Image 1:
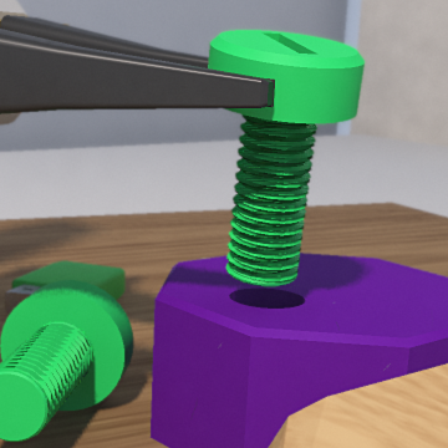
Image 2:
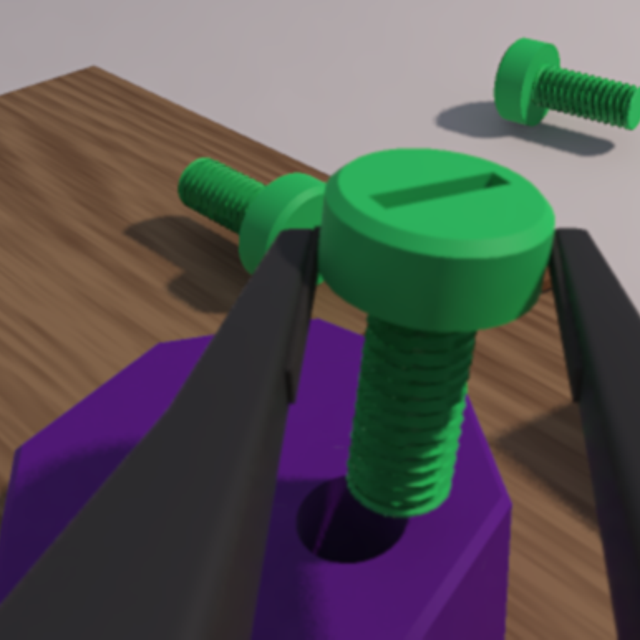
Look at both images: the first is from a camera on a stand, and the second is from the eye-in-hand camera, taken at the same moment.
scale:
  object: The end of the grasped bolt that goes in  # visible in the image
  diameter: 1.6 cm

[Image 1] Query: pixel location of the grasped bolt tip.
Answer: (261, 273)

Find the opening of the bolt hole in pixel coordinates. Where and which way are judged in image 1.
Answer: (267, 297)

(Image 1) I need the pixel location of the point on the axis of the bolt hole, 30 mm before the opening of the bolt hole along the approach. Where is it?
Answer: (276, 164)

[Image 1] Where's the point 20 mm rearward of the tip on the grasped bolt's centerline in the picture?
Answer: (272, 184)

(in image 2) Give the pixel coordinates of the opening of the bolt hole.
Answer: (352, 516)

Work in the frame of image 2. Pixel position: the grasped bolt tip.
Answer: (397, 481)

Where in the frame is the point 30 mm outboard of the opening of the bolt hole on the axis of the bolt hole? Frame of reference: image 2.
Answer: (343, 363)

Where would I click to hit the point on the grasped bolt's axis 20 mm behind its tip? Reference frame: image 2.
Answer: (414, 370)

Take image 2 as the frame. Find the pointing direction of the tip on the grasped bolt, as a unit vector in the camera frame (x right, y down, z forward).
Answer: [-0.15, 0.91, 0.38]

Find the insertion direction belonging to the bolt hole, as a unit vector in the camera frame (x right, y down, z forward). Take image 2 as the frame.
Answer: [-0.01, 0.88, 0.47]

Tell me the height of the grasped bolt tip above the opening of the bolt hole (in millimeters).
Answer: 7.3

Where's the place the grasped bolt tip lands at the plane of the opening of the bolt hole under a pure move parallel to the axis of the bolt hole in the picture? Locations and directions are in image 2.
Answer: (398, 515)

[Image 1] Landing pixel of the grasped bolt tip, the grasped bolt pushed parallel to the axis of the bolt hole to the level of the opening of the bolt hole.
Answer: (259, 305)

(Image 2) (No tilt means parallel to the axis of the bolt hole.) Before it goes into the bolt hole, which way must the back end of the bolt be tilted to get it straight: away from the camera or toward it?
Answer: The back end must be tilted 4° toward the camera.

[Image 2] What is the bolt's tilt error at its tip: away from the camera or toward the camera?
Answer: The tip is off by 4° toward the camera.

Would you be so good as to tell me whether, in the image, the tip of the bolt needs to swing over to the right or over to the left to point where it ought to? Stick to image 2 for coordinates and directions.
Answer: It needs to swing 8° over to the right.

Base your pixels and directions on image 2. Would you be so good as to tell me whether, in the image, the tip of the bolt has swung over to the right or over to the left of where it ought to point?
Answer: It has swung 8° over to the left.

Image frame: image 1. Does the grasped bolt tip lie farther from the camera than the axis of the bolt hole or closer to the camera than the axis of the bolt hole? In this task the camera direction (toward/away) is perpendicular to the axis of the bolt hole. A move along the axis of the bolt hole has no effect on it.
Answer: closer

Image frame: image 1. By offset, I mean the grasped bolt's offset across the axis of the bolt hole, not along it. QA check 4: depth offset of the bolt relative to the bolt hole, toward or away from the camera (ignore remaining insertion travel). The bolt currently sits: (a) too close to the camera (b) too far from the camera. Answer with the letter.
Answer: a
